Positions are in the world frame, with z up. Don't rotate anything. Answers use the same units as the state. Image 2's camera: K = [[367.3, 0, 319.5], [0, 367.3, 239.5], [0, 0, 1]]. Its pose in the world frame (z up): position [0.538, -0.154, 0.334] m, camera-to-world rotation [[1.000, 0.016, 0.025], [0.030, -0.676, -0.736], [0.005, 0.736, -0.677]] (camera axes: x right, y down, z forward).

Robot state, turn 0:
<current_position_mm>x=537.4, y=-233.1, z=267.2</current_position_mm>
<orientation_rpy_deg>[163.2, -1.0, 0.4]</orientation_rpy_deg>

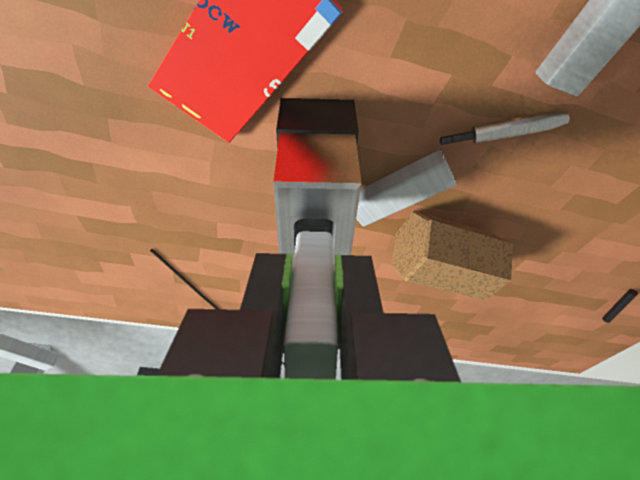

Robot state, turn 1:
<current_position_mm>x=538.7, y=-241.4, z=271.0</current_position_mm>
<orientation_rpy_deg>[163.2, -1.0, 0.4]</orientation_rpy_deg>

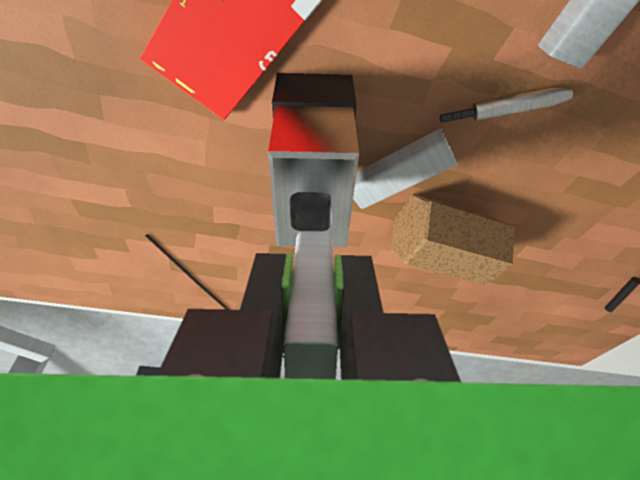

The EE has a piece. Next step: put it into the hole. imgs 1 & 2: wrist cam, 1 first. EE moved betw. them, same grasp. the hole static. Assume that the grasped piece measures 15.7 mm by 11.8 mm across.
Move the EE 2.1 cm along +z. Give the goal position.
x=538.7, y=-241.4, z=292.0
